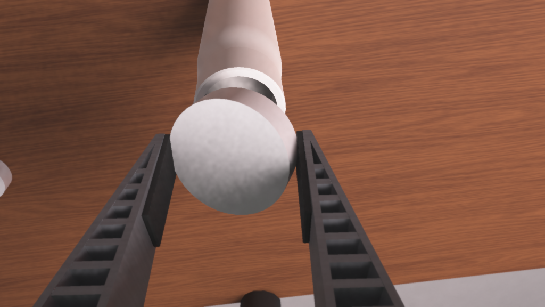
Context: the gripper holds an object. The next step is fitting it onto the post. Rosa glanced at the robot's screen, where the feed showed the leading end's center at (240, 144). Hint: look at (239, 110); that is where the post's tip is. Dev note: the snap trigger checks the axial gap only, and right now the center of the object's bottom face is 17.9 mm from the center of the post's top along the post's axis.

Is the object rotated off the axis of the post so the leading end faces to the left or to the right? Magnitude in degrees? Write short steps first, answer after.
Leading end at (240, 144)
10 mm back along its center line: (229, 157)
If it were straight, that would be at (240, 163)
The difference has a component of 11.2 px to the left
At about 3.15 px/mm, that's 11.2 / 3.15 = 3.6 mm
Its rear end leans asin(3.6 / 10) = 21° that way, so its leading end points to the right
Final answer: 21° right

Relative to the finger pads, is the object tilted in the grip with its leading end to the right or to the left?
right

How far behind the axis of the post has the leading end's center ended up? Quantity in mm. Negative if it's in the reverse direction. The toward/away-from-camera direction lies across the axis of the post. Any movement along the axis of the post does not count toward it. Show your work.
Leading end at (240, 144), post at (239, 110)
Gap along the axis ≈ 17.9 mm
Pushed straight on, it lands at (240, 116)
Its miss has a component of 5.5 px away from the viewer
Scale that way ≈ 2.28 px/mm
Offset = 5.5 / 2.28 = 2.4 mm
Final answer: 2.4

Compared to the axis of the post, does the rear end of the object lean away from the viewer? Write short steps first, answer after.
Leading end at (240, 144)
10 mm back along its center line: (229, 157)
If it were straight, that would be at (240, 163)
The difference has a component of 4.4 px toward the viewer
At about 2.44 px/mm, that's 4.4 / 2.44 = 1.8 mm
Its rear end leans asin(1.8 / 10) = 10° that way, so its leading end points away from the viewer
Final answer: no
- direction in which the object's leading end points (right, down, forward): [0.28, -0.43, 0.86]
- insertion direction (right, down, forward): [-0.07, -0.62, 0.78]
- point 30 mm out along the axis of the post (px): (240, 161)
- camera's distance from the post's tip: 14.5 cm
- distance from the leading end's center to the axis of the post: 2.4 mm
